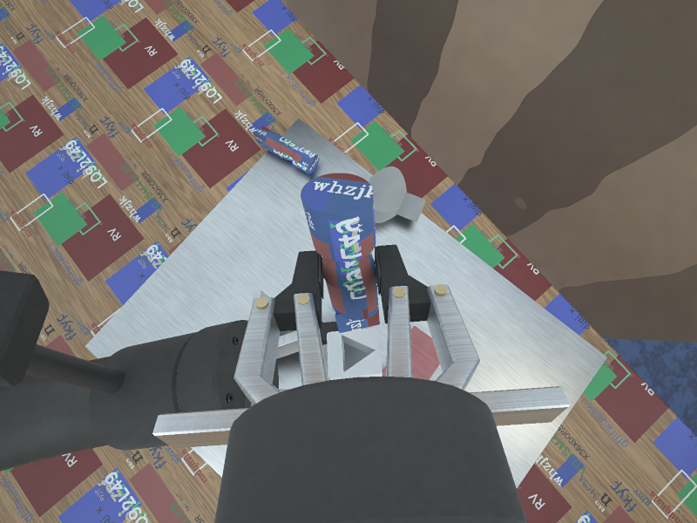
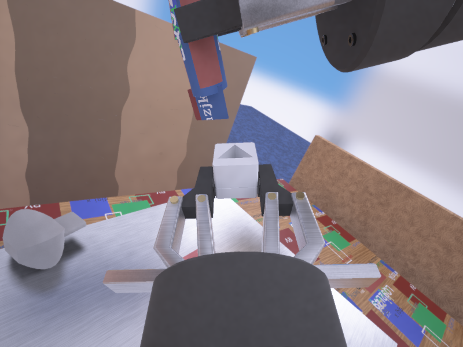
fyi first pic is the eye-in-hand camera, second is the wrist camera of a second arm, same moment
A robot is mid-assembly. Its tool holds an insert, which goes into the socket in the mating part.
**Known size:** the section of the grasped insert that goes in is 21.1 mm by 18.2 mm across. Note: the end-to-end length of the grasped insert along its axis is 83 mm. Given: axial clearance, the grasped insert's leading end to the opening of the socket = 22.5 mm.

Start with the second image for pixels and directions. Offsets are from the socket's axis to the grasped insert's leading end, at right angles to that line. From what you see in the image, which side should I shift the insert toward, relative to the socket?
The right
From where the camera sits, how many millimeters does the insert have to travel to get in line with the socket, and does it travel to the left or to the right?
9.8 mm, to the right
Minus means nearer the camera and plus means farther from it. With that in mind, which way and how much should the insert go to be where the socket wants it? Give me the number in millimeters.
-4.8 mm
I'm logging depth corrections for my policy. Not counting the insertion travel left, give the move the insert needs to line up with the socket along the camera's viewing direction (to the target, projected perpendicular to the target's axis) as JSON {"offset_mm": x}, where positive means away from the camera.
{"offset_mm": -4.8}
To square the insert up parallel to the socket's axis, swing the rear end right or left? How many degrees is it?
right, 9°
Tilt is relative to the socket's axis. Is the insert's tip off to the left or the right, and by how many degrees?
The right, 9°
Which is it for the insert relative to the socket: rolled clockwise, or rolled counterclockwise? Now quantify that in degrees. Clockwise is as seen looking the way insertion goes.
clockwise, 23°
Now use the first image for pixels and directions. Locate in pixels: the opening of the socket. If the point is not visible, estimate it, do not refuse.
(353, 352)
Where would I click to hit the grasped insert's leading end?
(357, 319)
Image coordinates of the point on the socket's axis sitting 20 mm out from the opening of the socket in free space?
(350, 340)
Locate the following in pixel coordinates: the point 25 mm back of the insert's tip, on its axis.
(352, 291)
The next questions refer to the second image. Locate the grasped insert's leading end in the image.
(216, 115)
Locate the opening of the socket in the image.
(235, 153)
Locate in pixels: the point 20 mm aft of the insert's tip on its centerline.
(208, 79)
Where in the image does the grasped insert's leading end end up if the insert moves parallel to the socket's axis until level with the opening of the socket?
(219, 150)
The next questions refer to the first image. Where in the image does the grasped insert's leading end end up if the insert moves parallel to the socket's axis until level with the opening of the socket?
(359, 334)
